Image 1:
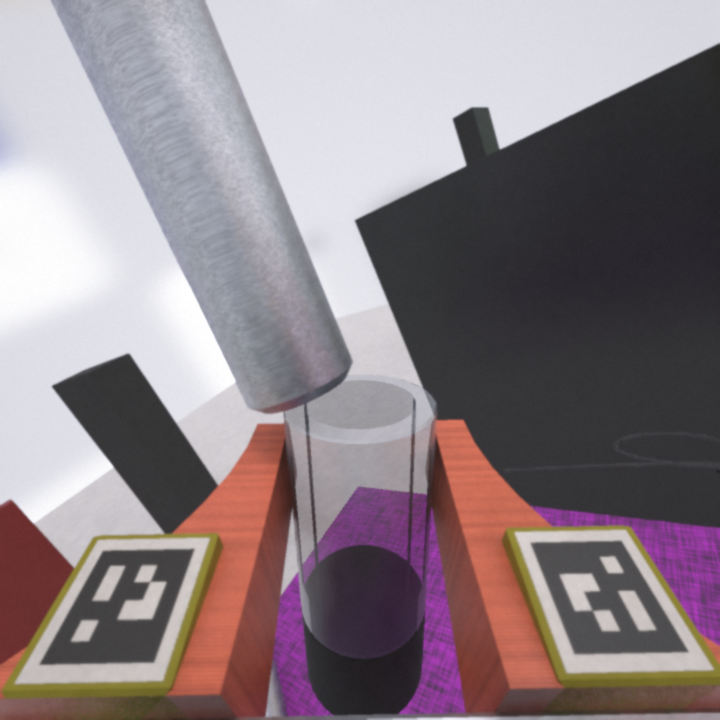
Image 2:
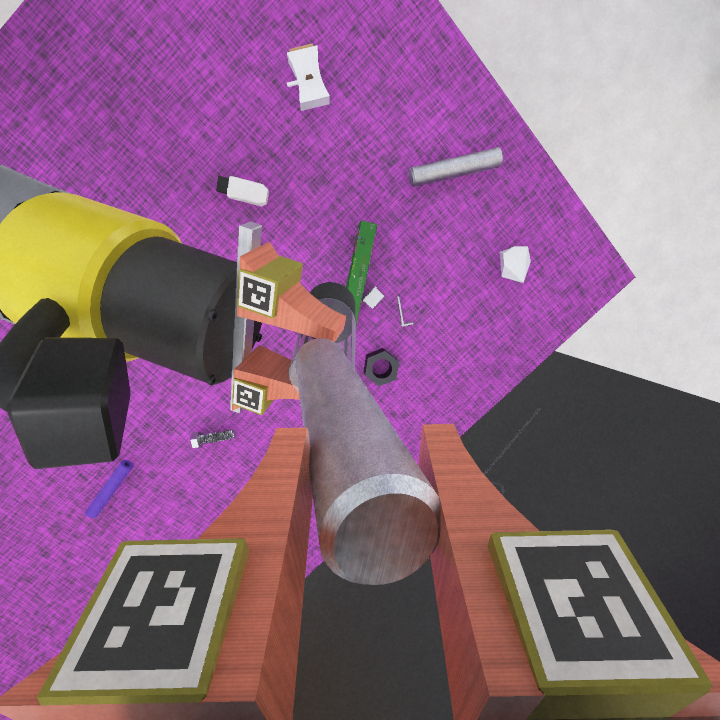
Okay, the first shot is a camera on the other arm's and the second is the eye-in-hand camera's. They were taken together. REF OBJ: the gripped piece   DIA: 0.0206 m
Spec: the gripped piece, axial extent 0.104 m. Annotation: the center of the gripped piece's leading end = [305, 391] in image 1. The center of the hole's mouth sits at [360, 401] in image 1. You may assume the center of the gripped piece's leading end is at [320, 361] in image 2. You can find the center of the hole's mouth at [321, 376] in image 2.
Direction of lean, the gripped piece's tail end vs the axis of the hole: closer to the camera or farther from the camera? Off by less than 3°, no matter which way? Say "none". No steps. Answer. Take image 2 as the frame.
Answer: closer
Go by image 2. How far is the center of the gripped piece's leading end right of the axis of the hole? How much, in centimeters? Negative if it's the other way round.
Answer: -0.17
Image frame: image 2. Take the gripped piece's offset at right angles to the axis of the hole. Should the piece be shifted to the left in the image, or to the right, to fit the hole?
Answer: It should be shifted to the right.
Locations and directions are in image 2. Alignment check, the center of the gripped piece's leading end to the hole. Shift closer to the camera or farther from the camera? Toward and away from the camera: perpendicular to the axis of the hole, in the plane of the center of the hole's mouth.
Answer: farther
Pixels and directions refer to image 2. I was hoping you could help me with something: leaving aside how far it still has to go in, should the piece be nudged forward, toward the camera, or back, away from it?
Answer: back
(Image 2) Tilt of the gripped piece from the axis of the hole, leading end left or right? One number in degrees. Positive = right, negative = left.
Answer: -8
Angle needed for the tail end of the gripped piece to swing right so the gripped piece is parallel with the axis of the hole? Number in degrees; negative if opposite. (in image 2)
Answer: -8
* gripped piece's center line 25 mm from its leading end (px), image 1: [247, 261]
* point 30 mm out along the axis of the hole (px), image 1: [357, 237]
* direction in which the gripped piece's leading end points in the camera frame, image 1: [0.37, 0.91, 0.20]
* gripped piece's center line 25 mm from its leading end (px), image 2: [327, 380]
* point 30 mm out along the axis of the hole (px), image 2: [315, 424]
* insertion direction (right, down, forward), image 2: [-0.01, -0.56, 0.83]
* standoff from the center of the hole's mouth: 0.32 cm
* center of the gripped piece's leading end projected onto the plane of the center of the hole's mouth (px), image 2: [320, 357]
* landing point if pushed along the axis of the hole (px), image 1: [306, 407]
